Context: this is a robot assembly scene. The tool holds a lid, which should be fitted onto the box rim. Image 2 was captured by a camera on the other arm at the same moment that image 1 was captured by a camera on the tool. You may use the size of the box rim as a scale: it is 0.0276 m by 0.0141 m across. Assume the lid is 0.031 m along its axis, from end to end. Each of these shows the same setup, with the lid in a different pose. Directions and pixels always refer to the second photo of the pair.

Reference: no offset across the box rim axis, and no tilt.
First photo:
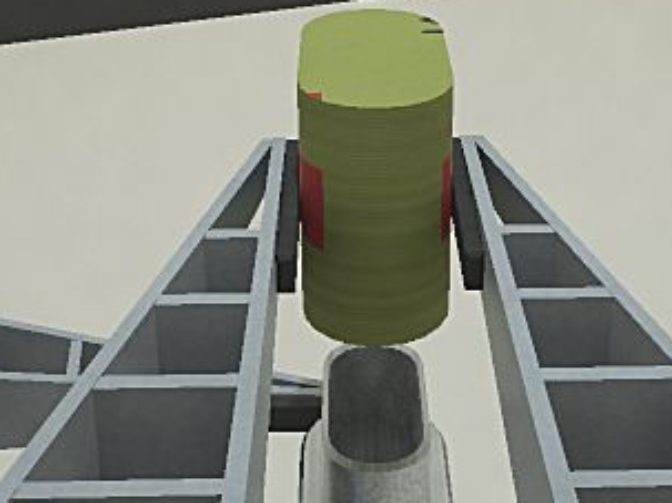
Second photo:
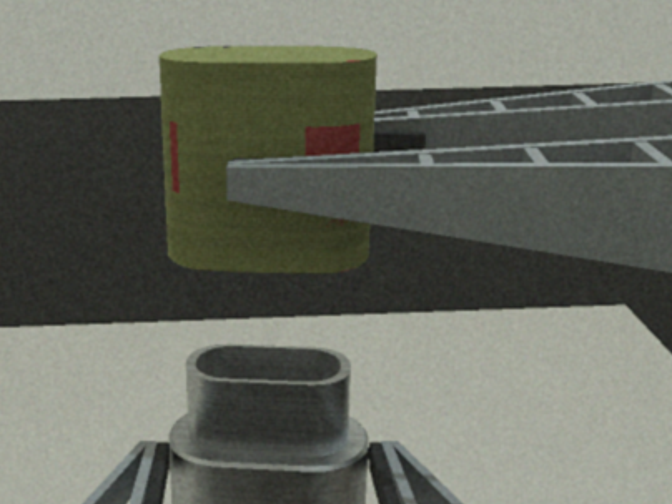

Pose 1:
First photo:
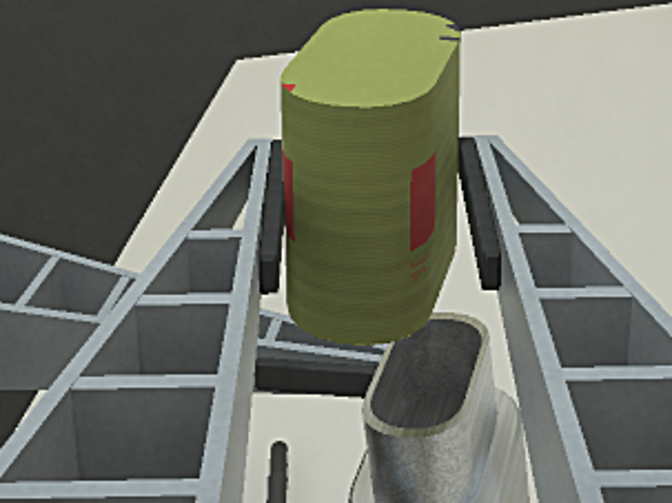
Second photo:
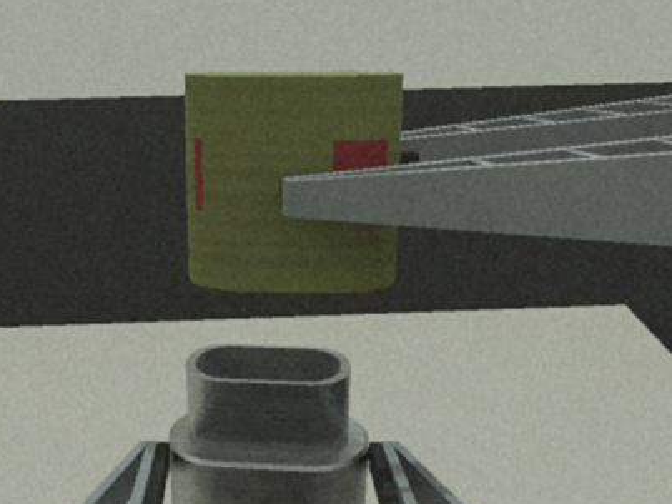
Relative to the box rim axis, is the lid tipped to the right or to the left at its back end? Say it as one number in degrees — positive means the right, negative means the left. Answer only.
0.1
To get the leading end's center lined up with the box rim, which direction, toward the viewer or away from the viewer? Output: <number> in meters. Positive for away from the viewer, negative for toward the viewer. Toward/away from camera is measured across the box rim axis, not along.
0.005
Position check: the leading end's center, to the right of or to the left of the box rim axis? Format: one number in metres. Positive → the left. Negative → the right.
-0.004
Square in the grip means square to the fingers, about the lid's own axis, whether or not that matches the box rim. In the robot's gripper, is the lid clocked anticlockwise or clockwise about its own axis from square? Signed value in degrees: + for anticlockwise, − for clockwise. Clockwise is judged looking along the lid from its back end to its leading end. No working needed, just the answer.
-16.5
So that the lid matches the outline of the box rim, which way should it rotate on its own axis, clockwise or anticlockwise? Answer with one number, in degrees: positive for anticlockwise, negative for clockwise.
-0.2
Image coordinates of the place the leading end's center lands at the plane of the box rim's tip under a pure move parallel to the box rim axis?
[290, 376]
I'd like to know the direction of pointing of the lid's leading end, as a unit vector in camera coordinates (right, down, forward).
[0.01, 0.96, 0.28]

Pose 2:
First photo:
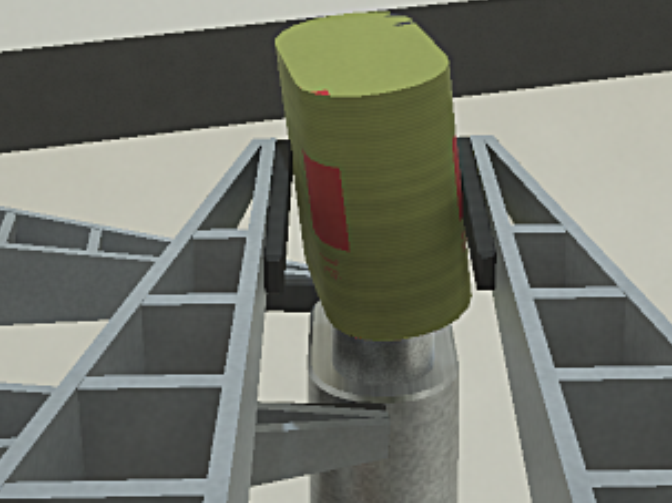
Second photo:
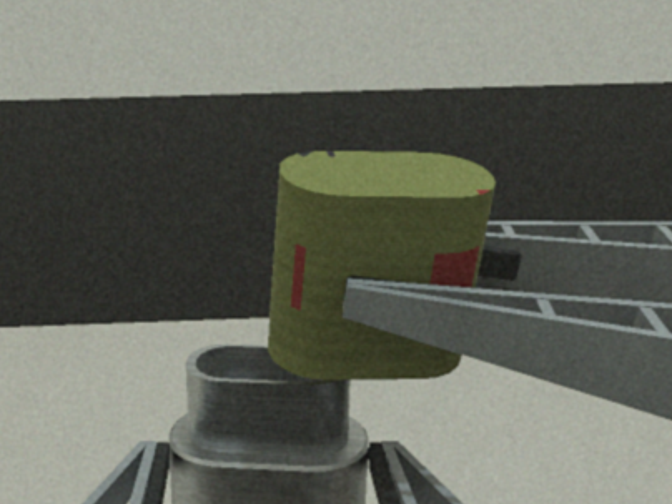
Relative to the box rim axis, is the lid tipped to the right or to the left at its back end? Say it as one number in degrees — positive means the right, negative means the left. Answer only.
3.9
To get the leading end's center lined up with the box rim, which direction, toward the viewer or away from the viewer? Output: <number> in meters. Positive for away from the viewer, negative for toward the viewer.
0.001
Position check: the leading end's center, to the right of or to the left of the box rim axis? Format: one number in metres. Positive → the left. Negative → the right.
-0.016
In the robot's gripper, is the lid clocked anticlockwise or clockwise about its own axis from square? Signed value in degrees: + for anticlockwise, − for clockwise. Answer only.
11.6
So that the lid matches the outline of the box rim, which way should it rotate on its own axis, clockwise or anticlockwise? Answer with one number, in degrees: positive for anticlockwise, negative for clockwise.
-11.4
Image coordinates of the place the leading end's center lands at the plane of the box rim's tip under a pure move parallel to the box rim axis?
[363, 367]
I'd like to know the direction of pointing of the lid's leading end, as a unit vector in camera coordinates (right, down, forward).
[-0.05, 0.87, 0.49]

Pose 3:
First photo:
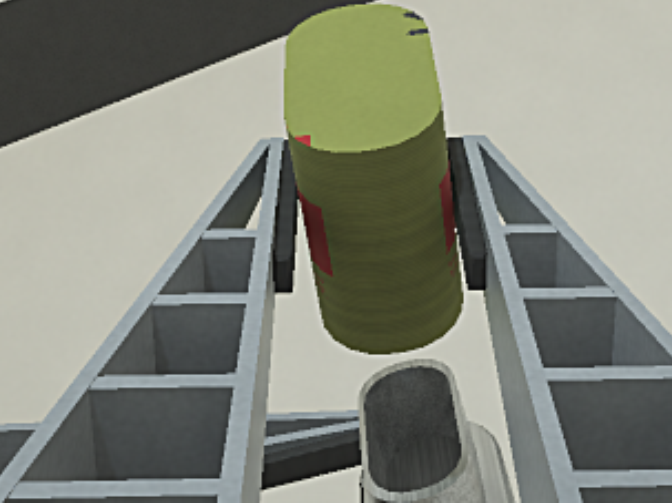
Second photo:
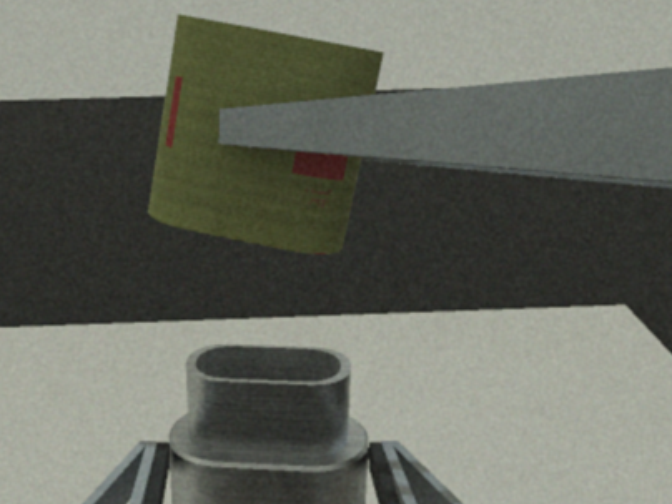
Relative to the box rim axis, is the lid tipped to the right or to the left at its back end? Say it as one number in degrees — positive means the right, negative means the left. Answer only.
10.7
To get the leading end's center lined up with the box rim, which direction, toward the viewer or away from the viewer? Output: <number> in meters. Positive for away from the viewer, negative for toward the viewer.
-0.003
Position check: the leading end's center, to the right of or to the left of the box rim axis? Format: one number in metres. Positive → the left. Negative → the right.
0.004
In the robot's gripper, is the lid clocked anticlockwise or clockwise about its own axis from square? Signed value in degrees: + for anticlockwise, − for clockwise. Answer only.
1.9
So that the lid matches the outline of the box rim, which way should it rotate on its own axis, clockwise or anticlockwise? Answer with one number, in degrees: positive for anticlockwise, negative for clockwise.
1.6
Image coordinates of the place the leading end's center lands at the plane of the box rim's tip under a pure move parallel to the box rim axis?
[246, 354]
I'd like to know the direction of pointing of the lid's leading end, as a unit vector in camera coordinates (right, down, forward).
[-0.18, 0.94, 0.28]

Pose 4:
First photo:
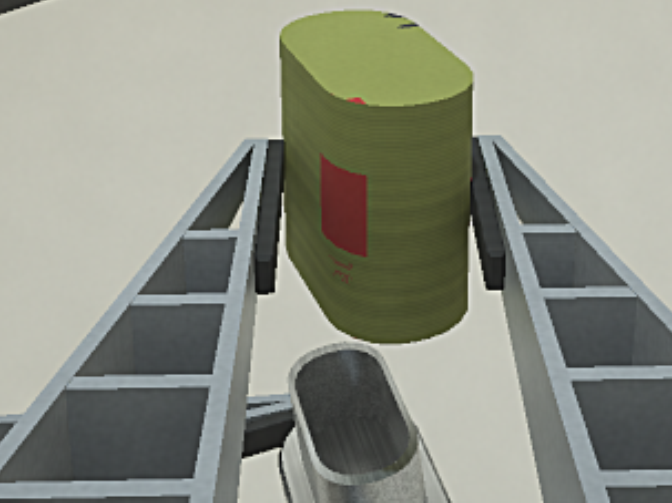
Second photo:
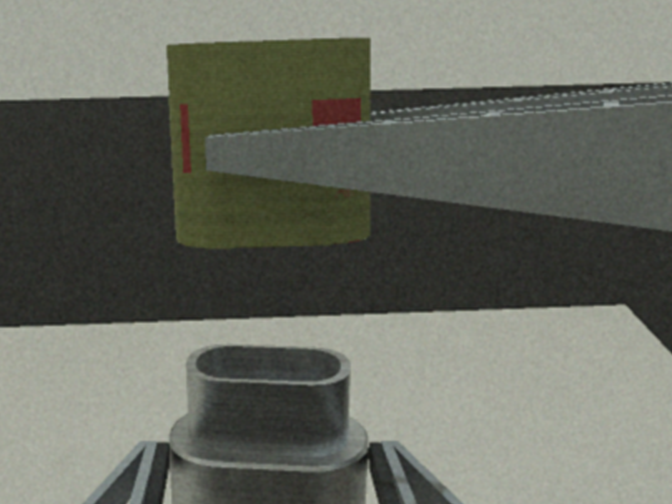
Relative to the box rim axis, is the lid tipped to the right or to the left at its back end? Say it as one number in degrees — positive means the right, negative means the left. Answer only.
-1.5
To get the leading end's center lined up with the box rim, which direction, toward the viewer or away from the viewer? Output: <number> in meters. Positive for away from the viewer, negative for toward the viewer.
-0.006
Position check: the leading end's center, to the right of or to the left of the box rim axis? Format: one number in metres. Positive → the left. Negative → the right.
-0.001
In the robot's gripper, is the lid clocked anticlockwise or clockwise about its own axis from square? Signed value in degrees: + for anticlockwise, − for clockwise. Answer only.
20.1
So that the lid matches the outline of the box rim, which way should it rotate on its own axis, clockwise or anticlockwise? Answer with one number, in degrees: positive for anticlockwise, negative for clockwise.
-6.3
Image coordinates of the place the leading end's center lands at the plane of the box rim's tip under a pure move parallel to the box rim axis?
[273, 348]
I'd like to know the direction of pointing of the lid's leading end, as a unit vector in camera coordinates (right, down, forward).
[0.03, 0.97, 0.26]
